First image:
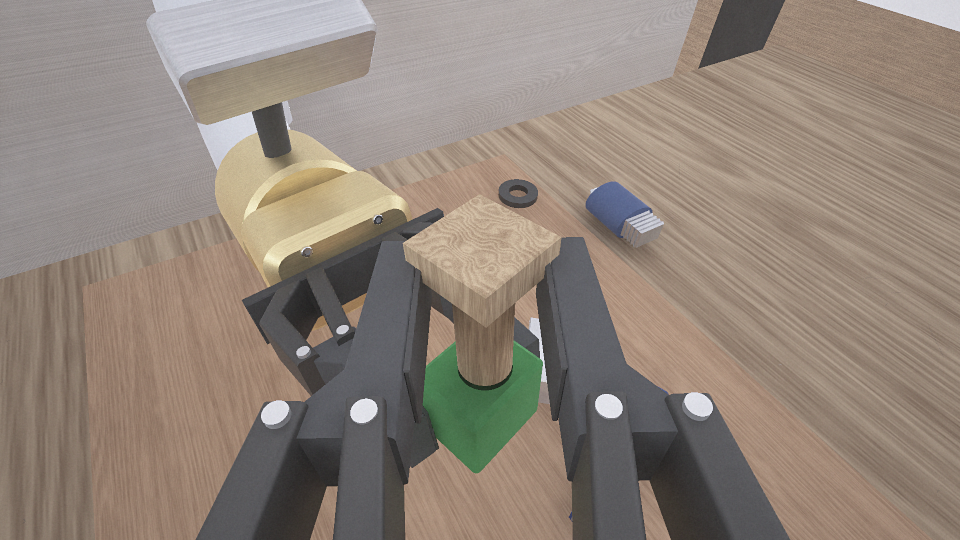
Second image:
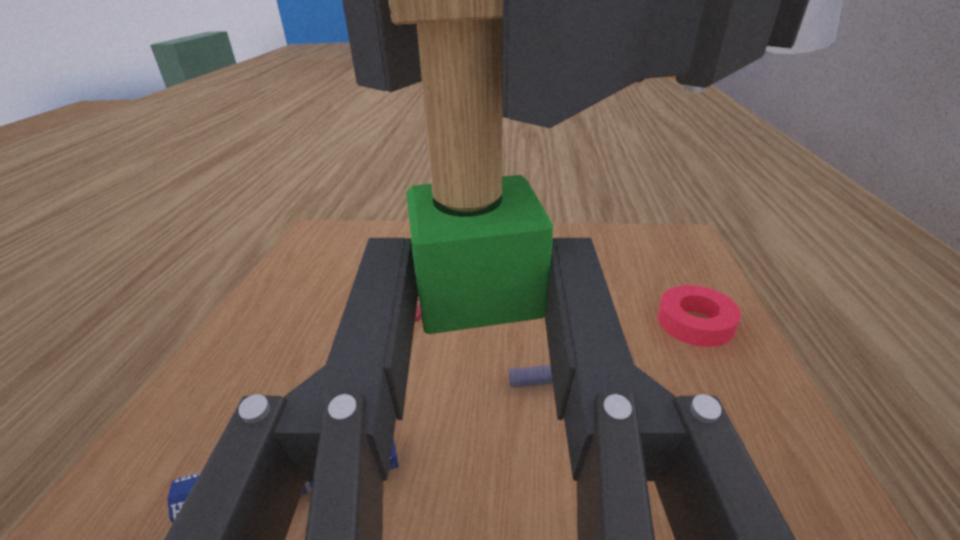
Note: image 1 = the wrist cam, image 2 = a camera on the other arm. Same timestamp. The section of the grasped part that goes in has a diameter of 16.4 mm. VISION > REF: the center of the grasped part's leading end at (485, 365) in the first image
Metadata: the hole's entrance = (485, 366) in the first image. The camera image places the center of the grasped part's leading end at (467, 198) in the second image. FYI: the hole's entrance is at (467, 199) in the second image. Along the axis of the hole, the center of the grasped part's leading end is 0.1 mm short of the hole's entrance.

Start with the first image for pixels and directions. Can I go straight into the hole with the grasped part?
Yes. It's lined up and straight, so push it straight in.

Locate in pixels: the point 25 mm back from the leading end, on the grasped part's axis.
(483, 311)

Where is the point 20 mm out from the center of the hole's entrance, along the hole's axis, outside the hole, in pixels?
(484, 323)

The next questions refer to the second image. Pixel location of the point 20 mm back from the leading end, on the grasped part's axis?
(463, 115)

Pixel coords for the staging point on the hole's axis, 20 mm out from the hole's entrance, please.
(463, 115)

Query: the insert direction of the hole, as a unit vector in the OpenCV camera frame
[0.02, 0.80, 0.60]

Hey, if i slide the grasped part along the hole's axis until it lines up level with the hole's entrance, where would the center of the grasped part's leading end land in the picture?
(467, 199)

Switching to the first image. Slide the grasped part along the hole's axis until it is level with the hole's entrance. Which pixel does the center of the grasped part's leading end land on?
(485, 366)

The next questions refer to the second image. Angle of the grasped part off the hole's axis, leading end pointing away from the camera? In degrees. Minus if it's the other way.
0
